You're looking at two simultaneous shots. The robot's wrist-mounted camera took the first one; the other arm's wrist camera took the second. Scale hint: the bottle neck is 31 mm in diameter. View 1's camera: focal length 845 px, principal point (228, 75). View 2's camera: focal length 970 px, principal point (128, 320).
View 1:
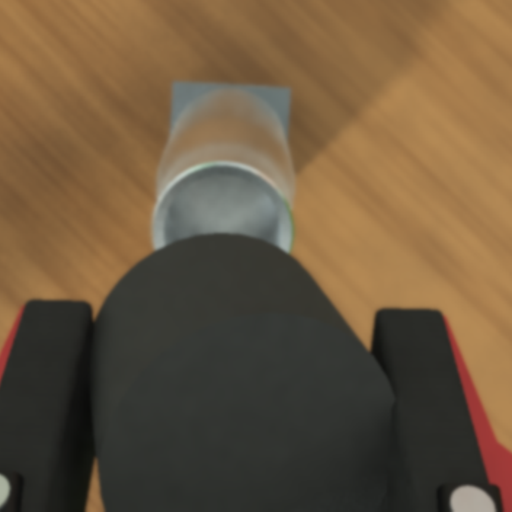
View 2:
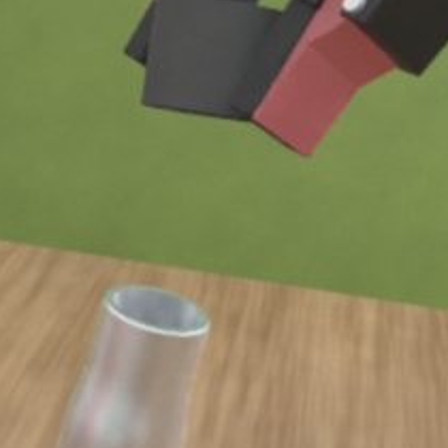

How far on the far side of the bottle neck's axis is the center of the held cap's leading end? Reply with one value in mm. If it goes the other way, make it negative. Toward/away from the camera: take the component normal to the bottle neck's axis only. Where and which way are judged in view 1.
0

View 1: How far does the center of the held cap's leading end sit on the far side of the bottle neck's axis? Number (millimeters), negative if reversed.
0
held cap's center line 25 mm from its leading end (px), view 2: (227, 16)
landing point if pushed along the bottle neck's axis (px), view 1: (220, 232)
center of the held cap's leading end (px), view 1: (212, 349)
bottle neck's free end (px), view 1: (222, 232)

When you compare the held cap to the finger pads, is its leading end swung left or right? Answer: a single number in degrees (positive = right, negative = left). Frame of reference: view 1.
-13.2
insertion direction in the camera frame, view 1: [0.01, -0.13, 0.99]
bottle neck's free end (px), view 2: (157, 307)
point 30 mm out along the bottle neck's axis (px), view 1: (218, 285)
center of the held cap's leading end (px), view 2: (210, 115)
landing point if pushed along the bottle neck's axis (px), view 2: (158, 308)

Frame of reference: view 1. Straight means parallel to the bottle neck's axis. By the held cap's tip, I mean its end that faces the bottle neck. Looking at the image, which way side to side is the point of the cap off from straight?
Left
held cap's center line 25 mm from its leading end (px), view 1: (252, 451)

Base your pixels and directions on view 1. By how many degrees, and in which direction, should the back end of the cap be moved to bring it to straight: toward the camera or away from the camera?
2.2°, toward the camera
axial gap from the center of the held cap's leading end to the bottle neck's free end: 56 mm
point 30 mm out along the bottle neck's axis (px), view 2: (184, 208)
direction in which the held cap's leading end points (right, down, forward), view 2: [-0.15, 0.97, 0.19]

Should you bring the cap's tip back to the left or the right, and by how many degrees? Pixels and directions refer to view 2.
The left, 6.1°

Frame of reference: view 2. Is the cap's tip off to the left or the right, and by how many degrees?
The right, 6.1°
